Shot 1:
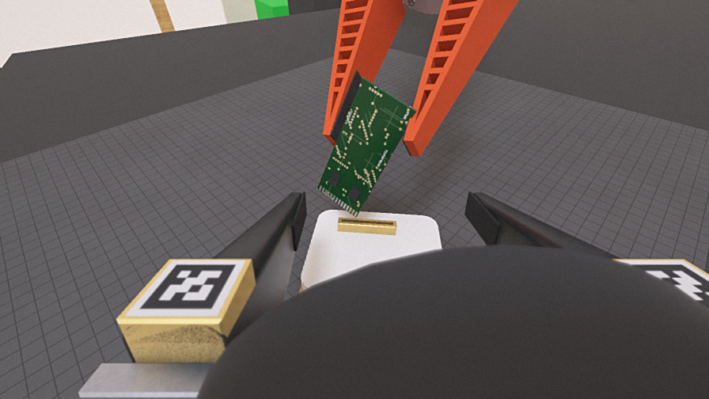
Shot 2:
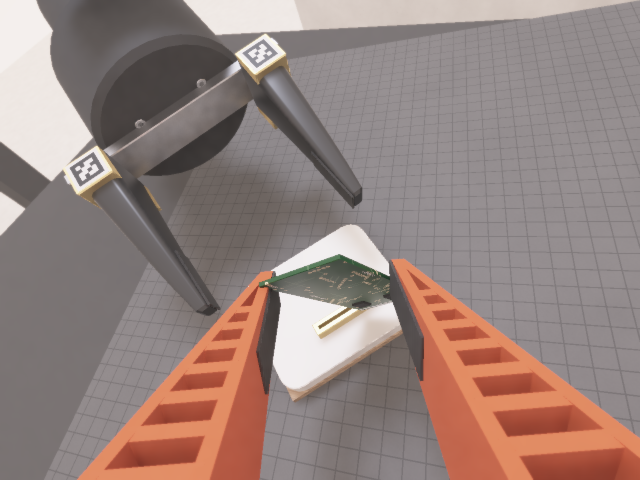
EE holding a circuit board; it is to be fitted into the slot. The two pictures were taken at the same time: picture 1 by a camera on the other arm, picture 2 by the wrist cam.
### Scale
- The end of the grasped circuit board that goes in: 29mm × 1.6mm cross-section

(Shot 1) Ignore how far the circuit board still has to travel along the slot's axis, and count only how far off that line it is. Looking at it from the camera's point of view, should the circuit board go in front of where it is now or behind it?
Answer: front
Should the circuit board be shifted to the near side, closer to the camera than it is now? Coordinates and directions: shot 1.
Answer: Yes
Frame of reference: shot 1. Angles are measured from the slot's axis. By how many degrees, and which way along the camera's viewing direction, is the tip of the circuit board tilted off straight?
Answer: 3° away from the camera
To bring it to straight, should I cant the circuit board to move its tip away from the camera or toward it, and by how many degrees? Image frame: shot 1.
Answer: Tip toward the camera, 3°
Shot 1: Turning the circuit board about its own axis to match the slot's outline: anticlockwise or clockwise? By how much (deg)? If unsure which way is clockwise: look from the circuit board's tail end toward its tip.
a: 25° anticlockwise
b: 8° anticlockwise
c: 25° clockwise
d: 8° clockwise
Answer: a
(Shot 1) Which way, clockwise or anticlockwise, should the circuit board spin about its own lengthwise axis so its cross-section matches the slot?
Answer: anticlockwise
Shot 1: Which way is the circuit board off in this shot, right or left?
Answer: It's off to the left.
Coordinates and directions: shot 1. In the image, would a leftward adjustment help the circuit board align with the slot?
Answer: No
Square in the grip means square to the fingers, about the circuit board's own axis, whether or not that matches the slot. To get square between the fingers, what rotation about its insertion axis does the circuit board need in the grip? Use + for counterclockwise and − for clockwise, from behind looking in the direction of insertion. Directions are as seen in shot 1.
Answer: -4°
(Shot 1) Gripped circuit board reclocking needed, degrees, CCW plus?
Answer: -4°
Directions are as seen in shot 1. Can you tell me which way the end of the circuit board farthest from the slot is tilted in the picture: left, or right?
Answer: Right
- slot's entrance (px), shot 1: [367, 222]
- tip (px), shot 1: [336, 202]
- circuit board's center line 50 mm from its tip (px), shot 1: [372, 129]
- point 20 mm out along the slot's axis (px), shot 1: [368, 193]
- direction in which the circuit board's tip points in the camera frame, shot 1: [-0.37, 0.70, 0.61]
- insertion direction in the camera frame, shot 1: [0.01, 0.79, 0.62]
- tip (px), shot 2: [391, 301]
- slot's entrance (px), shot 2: [345, 310]
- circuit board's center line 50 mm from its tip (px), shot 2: [330, 282]
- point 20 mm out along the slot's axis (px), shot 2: [337, 294]
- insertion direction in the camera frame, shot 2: [0.24, 0.48, 0.84]
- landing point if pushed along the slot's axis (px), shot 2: [391, 305]
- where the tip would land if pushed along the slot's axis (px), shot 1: [336, 209]
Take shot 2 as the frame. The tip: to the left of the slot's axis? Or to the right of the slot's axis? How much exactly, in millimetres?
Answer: right, 20.2 mm
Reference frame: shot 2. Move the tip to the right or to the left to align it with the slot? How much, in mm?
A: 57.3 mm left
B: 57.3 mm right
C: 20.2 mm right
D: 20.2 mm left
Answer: D
